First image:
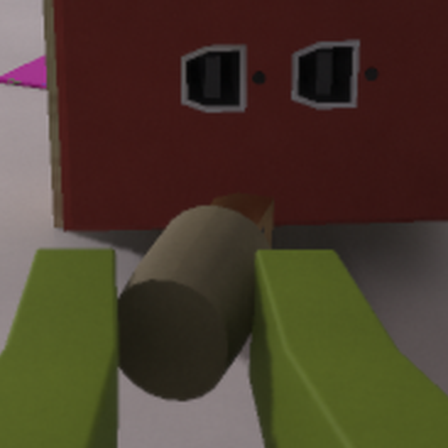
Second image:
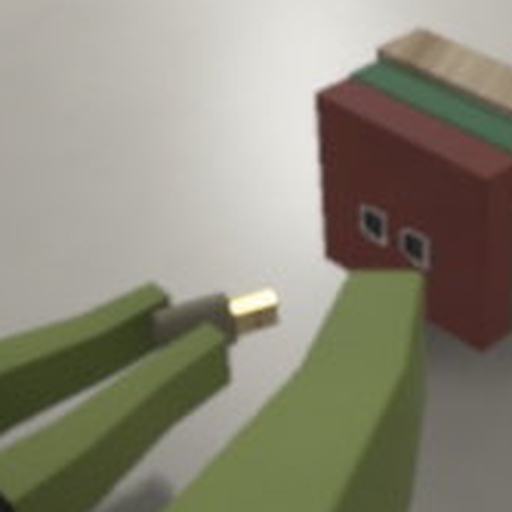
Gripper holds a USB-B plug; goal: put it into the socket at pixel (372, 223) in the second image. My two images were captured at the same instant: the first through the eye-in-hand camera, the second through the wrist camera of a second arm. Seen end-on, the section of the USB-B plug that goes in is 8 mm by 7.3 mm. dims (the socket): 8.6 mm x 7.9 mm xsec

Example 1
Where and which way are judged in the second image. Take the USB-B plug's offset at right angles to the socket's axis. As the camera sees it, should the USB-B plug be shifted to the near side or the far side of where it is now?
the near side
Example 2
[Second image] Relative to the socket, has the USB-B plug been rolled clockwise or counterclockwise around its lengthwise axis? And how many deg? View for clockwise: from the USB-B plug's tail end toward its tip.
clockwise, 2.2 deg
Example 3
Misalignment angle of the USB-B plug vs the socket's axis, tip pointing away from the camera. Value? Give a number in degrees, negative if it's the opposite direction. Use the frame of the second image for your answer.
-15.2
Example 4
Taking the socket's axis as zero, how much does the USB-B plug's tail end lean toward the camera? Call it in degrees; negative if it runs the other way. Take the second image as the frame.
-15.2
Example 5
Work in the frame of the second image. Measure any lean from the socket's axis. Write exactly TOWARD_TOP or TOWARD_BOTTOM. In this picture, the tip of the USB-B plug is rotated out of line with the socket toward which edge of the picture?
TOWARD_BOTTOM
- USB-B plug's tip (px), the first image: (243, 222)
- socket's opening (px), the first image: (213, 79)
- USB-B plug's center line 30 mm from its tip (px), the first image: (170, 337)
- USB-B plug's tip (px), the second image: (273, 304)
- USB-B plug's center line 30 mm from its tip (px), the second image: (163, 338)
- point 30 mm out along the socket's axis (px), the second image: (292, 270)
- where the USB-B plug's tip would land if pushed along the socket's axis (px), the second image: (374, 243)
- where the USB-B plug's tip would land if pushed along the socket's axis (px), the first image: (215, 122)
